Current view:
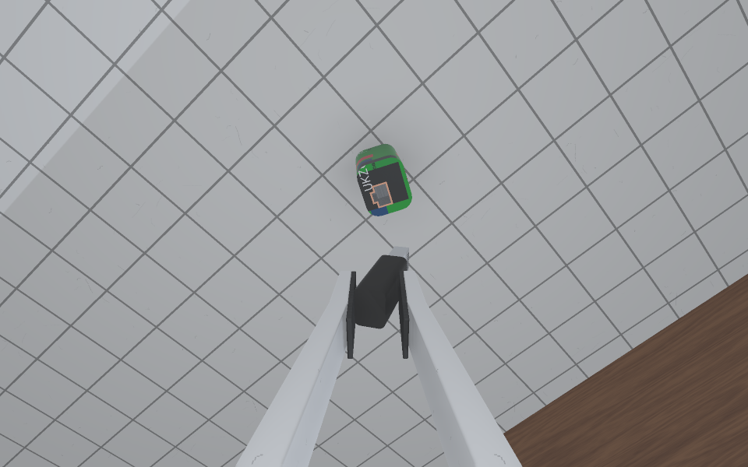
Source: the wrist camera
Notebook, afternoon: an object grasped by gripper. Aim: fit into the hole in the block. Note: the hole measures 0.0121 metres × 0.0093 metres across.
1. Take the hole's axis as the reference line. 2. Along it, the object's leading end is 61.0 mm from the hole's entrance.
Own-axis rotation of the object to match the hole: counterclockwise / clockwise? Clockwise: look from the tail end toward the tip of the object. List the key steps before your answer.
Across its tip, its midline runs from (392, 257) to (411, 259)
Matched to the hole, that would run from (392, 260) to (411, 257)
So it's rolled about 17° clockwise
Answer: Counterclockwise

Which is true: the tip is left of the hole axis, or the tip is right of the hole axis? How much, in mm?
Right, 1.0 mm

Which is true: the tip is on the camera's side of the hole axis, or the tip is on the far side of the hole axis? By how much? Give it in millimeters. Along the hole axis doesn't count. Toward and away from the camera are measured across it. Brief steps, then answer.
Tip at (401, 258), hole at (382, 195)
Gap along the axis ≈ 61.0 mm
Pushed straight in, it lands at (389, 214)
Its miss has a component of 20.1 px away from the camera
Scale that way ≈ 1.63 px/mm
Offset = 20.1 / 1.63 = 12.3 mm
Answer: Far side, 12.3 mm

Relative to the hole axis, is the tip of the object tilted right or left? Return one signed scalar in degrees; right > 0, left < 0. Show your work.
Tip at (401, 258)
30 mm back along its center line: (383, 286)
If it were straight, that would be at (411, 292)
The difference has a component of 25.4 px left
At about 2.59 px/mm, that's 25.4 / 2.59 = 9.8 mm
Its tail end leans asin(9.8 / 30) = 19° that way, so its tip points right
Answer: +19

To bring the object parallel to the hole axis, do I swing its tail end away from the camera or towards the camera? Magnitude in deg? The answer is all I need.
Away, 9°

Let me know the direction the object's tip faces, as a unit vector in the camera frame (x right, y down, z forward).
[0.30, -0.31, 0.90]

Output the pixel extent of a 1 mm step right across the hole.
1.7

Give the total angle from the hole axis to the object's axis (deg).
21°
